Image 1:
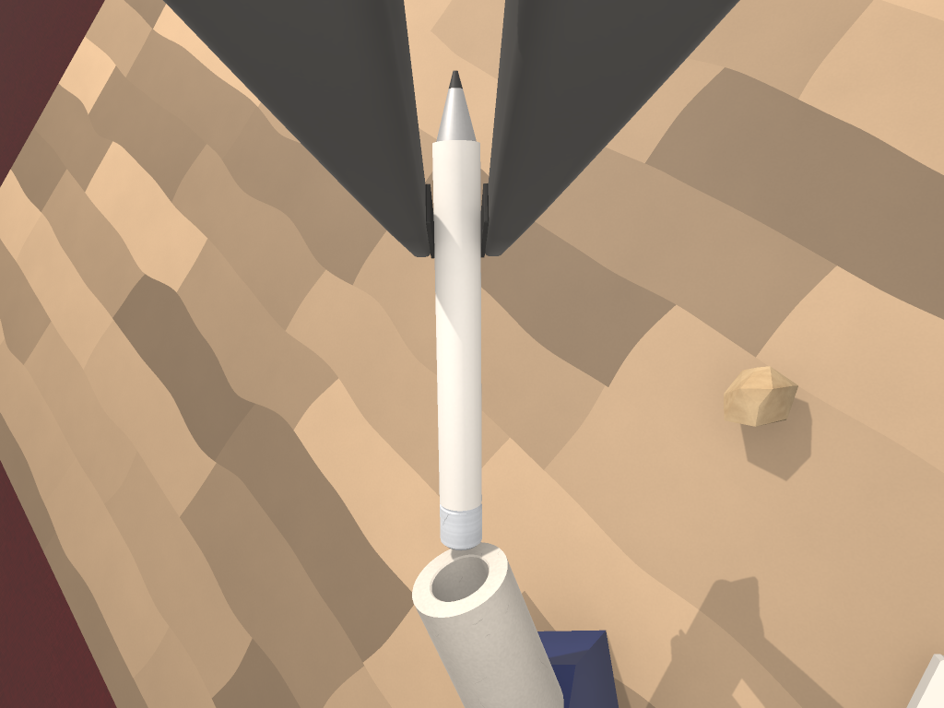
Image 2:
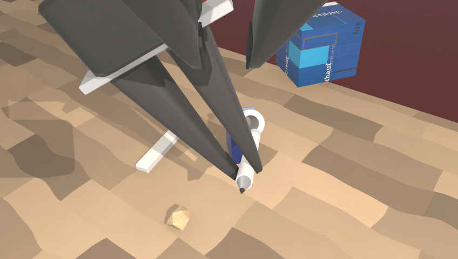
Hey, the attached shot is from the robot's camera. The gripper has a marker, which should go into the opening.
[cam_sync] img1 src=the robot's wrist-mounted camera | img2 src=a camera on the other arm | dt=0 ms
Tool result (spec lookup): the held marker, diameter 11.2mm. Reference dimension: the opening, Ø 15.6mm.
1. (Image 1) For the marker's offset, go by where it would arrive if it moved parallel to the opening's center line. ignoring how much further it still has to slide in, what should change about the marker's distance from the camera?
make it closer
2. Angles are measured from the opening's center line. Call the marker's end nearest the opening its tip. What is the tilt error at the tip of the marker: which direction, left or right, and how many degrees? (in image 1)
Left, 21°
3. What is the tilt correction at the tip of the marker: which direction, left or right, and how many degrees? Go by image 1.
Right, 21°
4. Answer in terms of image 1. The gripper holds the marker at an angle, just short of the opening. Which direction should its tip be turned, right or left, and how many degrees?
Right, 21 degrees
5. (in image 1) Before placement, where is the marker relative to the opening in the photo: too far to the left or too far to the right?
It's too far to the right.
